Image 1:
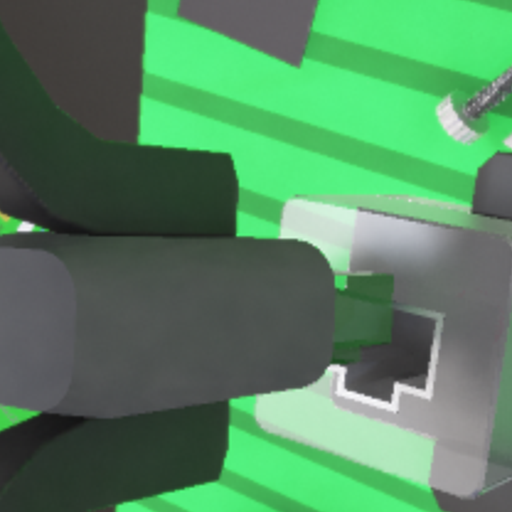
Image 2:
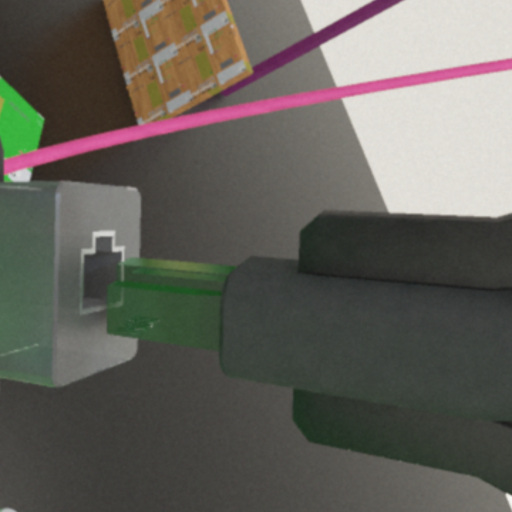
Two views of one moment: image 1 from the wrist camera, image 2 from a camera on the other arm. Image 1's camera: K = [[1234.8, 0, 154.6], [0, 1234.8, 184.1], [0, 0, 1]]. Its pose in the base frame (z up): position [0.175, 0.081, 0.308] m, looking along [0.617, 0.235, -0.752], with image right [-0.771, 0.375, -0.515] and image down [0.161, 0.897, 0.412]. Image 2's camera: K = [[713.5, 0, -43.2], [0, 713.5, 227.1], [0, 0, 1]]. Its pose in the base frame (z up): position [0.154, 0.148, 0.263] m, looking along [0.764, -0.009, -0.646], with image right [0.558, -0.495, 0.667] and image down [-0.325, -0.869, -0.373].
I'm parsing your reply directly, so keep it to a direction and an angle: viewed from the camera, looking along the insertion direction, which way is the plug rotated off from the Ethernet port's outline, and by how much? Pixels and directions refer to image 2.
counterclockwise 8°
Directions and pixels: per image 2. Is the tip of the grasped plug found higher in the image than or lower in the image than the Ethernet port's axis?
Lower
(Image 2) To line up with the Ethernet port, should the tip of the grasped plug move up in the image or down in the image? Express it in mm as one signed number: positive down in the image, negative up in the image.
-2.6
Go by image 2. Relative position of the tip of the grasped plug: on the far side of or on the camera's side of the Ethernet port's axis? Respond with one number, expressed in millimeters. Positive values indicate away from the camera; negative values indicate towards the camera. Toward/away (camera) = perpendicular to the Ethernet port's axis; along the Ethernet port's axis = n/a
3.9
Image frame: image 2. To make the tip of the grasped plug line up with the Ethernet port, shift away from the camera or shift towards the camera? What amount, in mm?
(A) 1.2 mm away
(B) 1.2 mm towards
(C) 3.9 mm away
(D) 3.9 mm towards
D
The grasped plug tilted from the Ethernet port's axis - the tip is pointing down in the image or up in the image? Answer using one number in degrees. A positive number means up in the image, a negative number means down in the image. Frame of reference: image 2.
2
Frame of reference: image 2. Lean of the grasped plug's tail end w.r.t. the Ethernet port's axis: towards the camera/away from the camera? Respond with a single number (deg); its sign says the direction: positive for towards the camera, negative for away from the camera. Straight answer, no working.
-2
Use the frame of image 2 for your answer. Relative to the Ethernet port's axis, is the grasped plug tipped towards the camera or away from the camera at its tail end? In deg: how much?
Away, 2°
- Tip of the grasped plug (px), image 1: [342, 303]
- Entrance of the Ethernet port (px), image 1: [375, 340]
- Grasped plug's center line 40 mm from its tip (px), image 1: [61, 321]
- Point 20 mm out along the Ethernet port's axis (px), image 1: [265, 363]
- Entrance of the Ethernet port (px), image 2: [103, 278]
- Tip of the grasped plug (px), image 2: [122, 299]
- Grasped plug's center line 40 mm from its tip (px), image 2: [482, 343]
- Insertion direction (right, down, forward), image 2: [-0.81, -0.03, 0.59]
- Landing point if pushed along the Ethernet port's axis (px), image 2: [113, 298]
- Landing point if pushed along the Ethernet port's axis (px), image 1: [348, 302]
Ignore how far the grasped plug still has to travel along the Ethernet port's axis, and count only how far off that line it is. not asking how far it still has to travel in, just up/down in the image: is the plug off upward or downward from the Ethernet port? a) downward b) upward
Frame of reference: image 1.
b
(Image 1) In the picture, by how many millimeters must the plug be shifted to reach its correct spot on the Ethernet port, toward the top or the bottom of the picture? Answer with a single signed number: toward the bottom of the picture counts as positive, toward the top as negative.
+4.1 mm
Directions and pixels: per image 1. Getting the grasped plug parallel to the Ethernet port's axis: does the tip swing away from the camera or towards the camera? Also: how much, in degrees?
Away, 1°
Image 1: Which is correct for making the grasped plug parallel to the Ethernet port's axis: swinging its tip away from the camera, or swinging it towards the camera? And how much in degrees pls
Away, 1°
